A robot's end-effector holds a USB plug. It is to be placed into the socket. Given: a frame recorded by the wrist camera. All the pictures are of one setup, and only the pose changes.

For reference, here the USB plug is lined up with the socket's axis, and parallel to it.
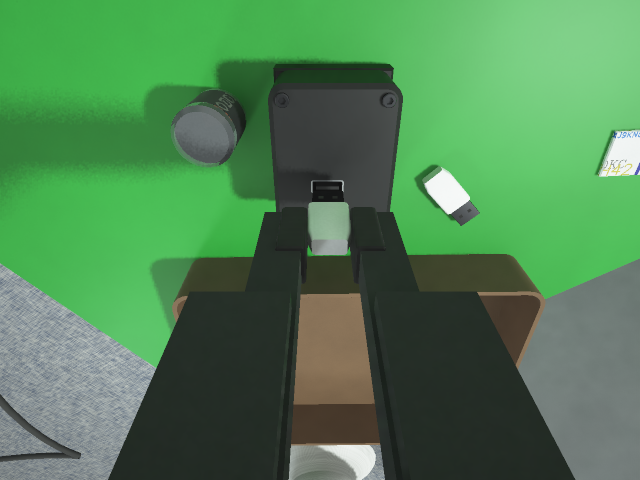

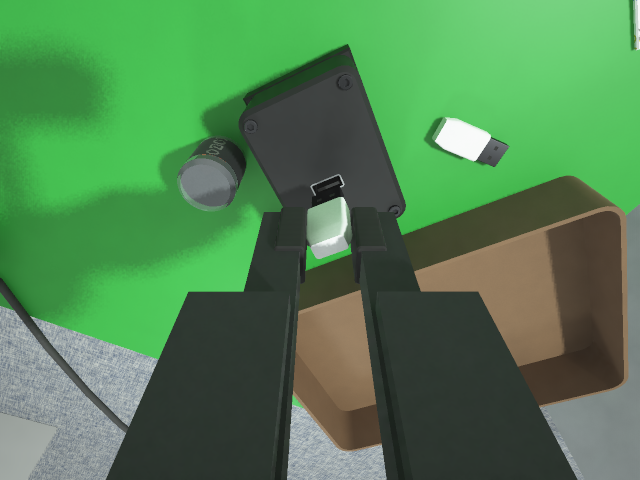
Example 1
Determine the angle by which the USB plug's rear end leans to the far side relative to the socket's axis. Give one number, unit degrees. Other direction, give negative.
0

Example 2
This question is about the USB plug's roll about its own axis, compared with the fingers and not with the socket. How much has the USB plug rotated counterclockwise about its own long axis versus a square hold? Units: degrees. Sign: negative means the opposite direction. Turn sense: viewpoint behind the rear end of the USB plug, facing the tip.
24

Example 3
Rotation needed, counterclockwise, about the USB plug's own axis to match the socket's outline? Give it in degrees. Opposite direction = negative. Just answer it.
0

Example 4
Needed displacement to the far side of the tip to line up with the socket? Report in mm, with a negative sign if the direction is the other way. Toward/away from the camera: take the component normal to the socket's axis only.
0.1

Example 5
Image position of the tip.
(327, 195)

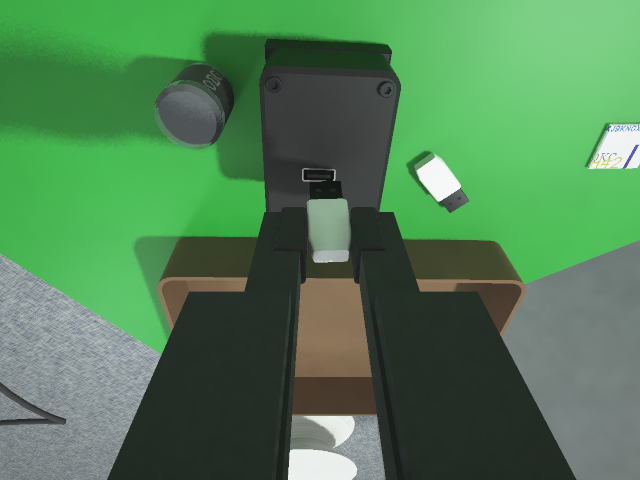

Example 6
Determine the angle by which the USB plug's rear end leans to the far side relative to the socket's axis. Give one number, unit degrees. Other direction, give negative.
9

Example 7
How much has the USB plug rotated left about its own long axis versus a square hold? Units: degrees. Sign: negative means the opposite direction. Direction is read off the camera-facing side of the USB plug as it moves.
0

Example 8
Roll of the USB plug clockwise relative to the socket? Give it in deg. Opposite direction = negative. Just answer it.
-3

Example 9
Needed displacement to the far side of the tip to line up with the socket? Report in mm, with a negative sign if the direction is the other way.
-0.2

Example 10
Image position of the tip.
(325, 185)

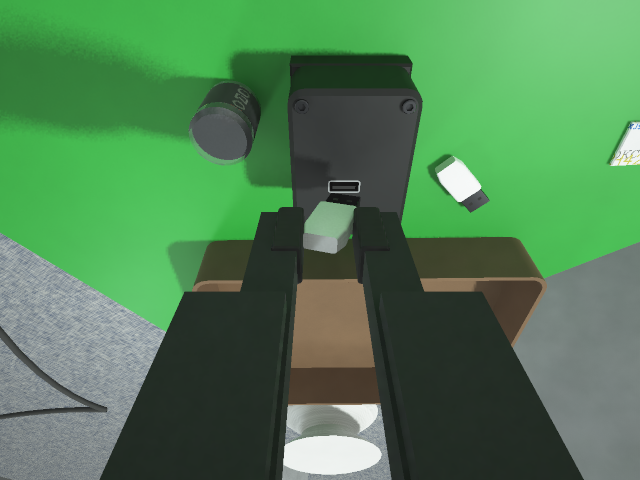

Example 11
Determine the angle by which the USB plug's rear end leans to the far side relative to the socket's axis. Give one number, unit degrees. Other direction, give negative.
-13

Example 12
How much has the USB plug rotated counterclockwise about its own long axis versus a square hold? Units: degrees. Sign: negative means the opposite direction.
-2

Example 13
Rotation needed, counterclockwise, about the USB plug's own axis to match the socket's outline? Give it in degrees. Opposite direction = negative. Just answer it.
0

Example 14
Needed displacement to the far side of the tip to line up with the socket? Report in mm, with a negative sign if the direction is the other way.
1.7

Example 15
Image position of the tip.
(345, 199)

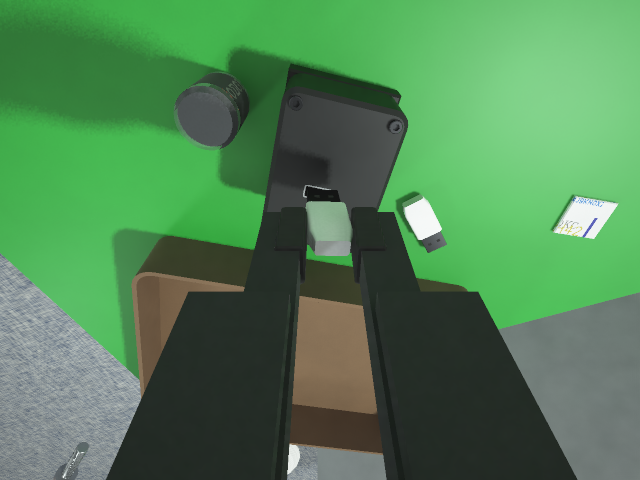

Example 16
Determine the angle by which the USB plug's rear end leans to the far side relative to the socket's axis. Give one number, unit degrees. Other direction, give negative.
2

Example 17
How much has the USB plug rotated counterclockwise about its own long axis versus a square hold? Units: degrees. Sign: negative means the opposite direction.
-5

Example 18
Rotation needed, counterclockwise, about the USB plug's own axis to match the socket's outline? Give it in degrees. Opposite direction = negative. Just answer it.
-8

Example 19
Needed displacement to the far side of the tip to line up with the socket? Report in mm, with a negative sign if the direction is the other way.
5.0

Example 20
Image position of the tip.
(322, 194)

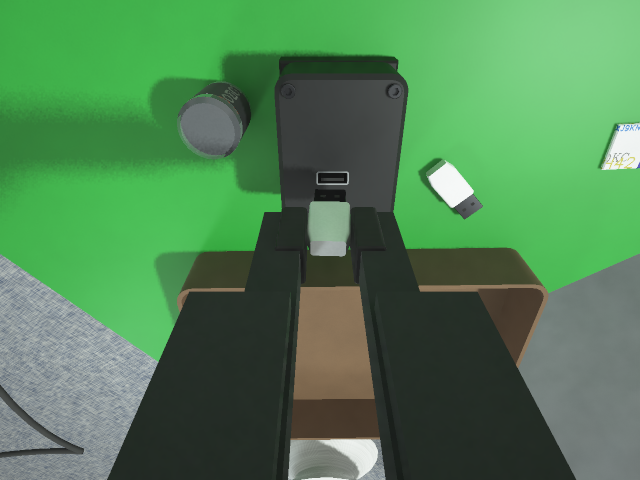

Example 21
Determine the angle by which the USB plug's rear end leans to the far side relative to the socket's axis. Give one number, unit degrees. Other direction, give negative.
2

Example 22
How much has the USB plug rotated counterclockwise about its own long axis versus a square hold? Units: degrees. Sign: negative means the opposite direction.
0

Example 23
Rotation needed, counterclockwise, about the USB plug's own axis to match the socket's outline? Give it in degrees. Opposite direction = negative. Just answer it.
0

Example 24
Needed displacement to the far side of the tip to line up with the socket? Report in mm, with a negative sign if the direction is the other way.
-1.8

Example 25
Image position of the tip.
(330, 194)

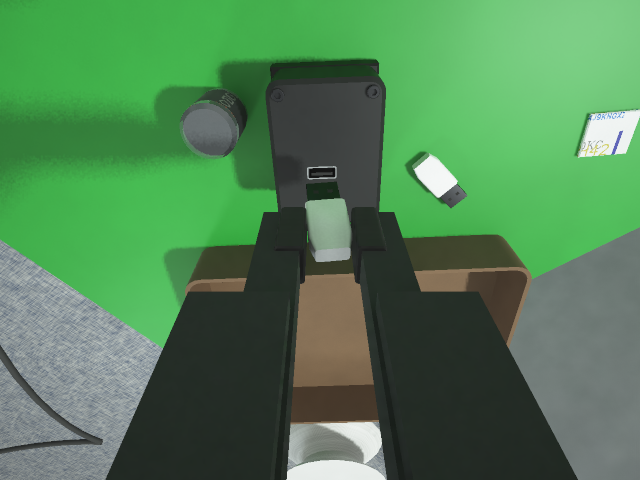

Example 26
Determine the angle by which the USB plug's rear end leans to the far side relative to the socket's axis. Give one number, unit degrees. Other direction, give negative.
12

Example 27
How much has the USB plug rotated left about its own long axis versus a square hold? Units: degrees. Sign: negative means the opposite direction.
1

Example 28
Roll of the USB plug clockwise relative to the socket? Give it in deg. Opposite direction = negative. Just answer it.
0

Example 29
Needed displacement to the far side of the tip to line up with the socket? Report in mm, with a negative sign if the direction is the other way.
5.7

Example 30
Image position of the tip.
(321, 187)

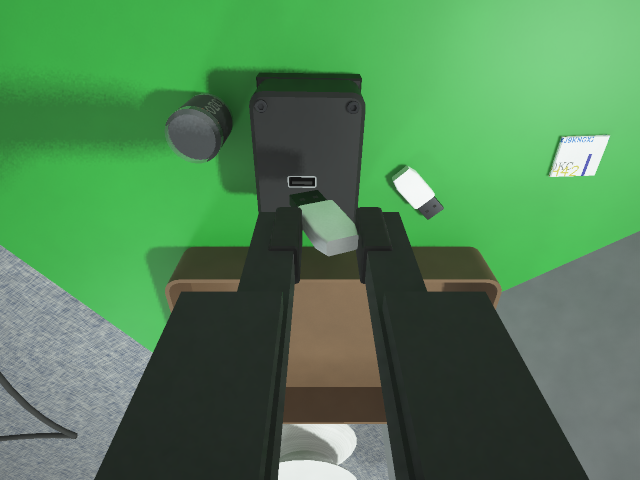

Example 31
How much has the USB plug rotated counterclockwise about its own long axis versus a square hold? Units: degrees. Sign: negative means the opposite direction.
0

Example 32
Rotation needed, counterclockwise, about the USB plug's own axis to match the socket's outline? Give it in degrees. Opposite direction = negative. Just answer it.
-1

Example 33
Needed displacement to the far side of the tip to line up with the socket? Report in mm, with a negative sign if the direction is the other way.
7.8

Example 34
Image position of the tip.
(303, 197)
